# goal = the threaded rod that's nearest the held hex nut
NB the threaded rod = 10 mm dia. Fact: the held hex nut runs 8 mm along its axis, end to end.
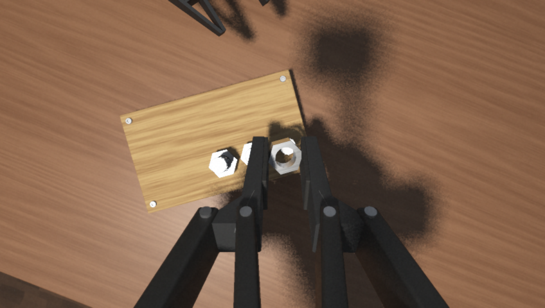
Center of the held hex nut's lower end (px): [283, 153]
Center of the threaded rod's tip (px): [287, 146]
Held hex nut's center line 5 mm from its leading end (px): [284, 156]
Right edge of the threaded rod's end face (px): [296, 146]
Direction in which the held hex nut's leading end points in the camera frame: [-0.10, -0.25, 0.96]
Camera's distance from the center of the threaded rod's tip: 16.5 cm
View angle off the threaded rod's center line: 4°
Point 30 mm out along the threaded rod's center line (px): [291, 147]
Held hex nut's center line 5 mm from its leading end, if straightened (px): [283, 154]
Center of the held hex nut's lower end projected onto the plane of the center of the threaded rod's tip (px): [282, 152]
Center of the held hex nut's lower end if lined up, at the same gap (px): [289, 146]
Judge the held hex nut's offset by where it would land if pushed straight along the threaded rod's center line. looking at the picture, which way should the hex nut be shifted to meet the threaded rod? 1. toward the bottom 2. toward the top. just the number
2
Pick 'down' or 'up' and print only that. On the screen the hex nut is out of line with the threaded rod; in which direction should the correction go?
up
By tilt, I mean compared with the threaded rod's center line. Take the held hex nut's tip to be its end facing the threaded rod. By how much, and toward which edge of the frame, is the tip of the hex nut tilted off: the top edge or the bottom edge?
12° toward the top edge
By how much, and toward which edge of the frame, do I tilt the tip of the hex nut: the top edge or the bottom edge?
12° toward the bottom edge
